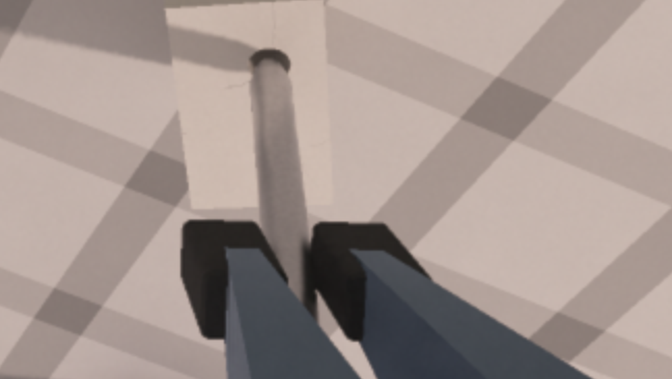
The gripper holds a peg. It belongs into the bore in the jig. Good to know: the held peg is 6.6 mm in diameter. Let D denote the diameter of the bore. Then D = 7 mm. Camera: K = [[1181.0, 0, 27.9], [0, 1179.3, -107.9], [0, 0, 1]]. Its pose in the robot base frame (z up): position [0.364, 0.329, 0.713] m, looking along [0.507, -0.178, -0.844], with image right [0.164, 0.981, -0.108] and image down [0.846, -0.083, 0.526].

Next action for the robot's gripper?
It's lined up and straight, so push it straight in.

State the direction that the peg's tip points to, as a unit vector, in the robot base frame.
[0.00, 0.00, -1.00]

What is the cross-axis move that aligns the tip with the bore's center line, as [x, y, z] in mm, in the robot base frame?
[0.1, 0.1, 0.0]

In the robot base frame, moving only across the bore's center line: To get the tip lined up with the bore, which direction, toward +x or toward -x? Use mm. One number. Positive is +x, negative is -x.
0.1

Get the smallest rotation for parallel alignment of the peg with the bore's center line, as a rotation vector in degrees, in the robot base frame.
[0, 0, 0]
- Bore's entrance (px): (269, 64)
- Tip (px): (269, 68)
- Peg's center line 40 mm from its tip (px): (287, 262)
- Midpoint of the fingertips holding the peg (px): (283, 251)
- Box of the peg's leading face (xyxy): [255, 58, 282, 78]
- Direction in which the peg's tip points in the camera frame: [0.11, -0.53, 0.84]
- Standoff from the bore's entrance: 1.1 mm
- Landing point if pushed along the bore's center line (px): (268, 64)
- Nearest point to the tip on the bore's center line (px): (269, 69)
